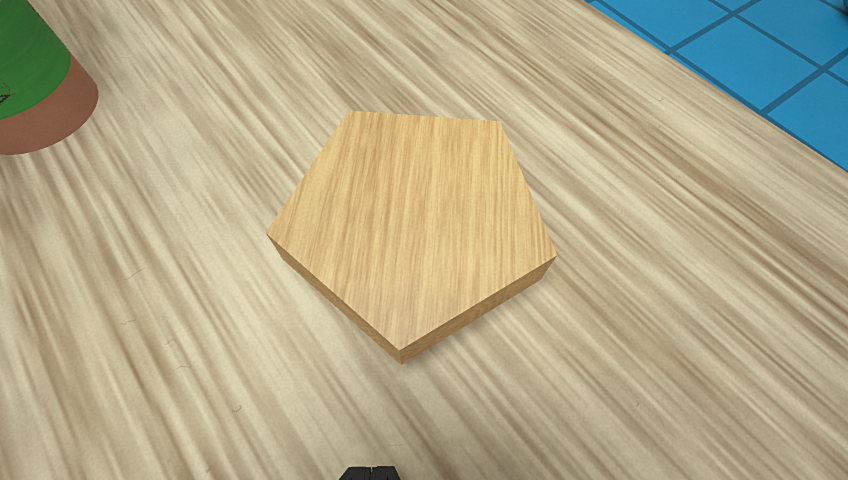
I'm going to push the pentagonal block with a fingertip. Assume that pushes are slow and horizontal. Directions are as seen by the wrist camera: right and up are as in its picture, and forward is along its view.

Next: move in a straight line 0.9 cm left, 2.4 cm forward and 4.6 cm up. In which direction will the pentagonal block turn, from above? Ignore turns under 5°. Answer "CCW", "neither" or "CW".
CW
